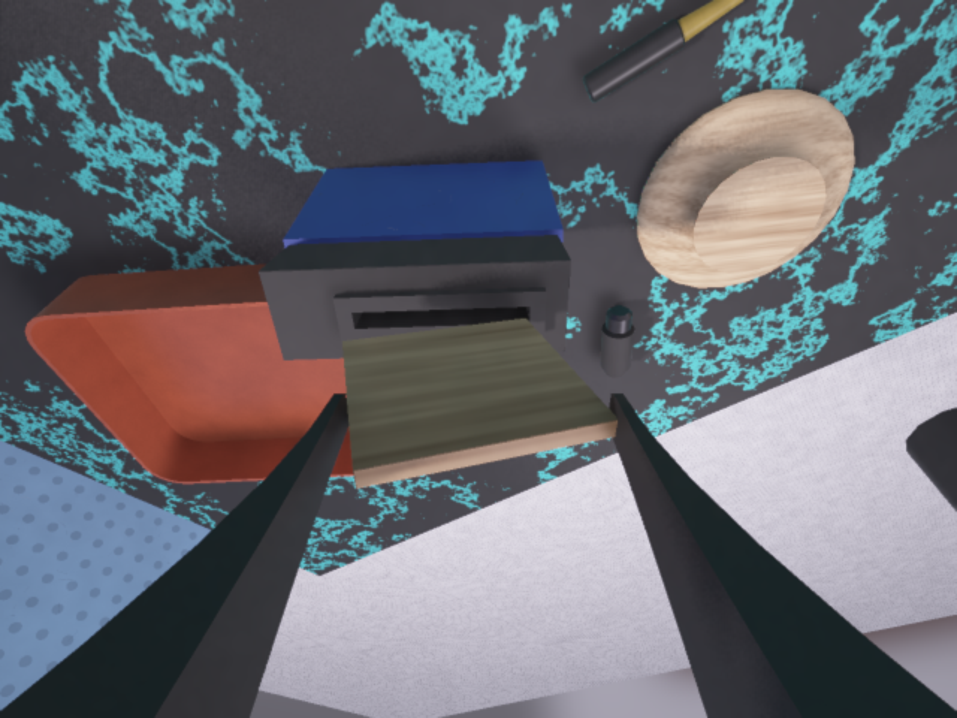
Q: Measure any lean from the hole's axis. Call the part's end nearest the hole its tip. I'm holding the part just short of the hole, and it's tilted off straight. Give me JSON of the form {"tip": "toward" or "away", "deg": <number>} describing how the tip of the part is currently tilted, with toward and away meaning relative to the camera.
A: {"tip": "away", "deg": 4}
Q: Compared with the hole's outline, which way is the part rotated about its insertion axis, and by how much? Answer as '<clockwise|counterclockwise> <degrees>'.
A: clockwise 2
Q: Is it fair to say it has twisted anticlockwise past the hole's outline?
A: No
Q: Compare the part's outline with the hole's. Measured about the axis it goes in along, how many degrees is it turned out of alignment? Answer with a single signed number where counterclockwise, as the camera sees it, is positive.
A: -2 degrees
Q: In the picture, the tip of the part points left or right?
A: left
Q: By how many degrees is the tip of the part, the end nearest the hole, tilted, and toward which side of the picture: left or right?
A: 16° to the left
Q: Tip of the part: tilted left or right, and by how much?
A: Left by 16°
